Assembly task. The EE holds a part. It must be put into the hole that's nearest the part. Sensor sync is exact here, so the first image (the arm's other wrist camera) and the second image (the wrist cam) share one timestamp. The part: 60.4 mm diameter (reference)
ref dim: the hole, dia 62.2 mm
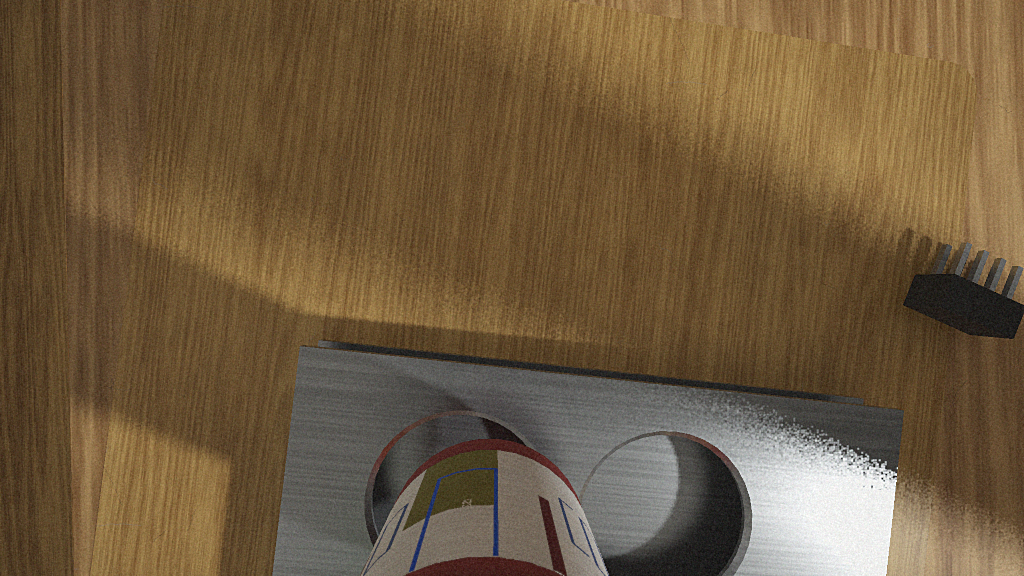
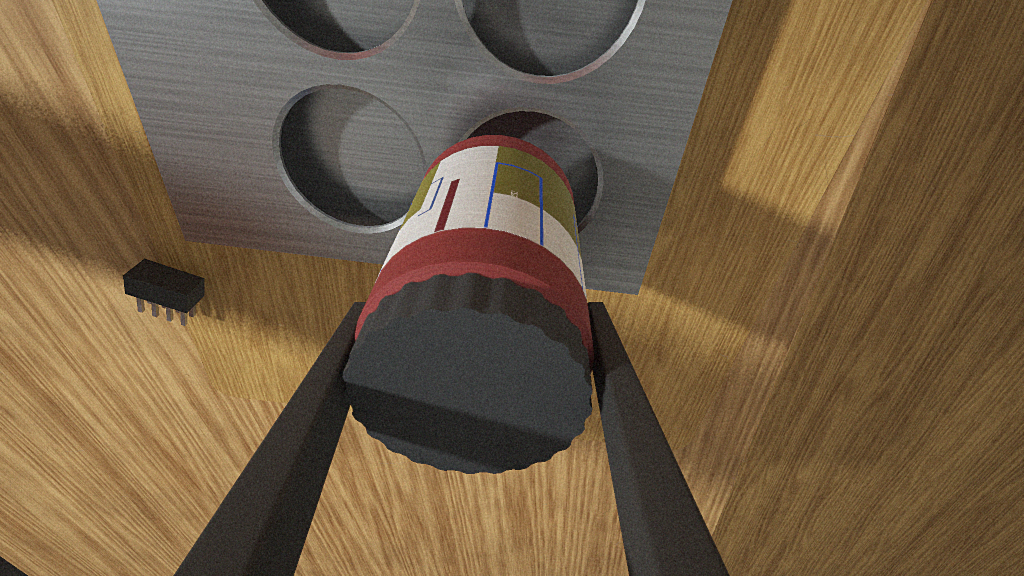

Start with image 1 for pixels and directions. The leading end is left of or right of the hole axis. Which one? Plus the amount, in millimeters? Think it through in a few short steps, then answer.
Leading end at (487, 533), hole at (459, 503)
Gap along the axis ≈ 21.3 mm
Pushed straight in, it lands at (487, 503)
Its miss has a component of 28.1 px right
Scale that way ≈ 2.82 px/mm
Offset = 28.1 / 2.82 = 10.0 mm
Answer: 10.0 mm right
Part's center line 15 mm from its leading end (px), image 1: (487, 561)
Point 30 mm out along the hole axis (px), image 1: (454, 549)
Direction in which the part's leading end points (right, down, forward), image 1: [-0.03, 0.01, 1.00]
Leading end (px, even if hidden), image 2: (496, 209)
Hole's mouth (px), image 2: (524, 186)
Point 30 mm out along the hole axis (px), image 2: (520, 220)
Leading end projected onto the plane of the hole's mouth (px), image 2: (501, 186)
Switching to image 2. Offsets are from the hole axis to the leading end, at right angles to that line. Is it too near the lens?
No
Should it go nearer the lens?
Yes
